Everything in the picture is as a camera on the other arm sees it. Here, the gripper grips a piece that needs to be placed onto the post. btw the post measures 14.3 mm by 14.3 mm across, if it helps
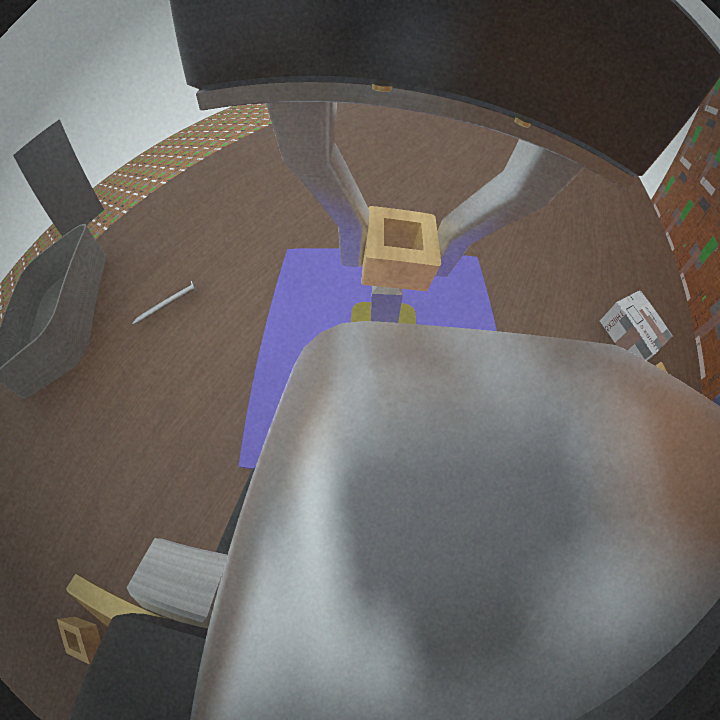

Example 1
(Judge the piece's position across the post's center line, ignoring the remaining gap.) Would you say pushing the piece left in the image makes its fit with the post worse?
No

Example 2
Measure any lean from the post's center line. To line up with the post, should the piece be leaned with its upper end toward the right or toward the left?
Its upper end should be leaned toward the left.

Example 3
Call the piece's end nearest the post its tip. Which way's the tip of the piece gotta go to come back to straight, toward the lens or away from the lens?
Toward

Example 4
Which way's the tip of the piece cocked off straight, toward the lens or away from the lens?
Away

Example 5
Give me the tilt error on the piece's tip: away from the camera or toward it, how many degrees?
Away from the camera, 9°
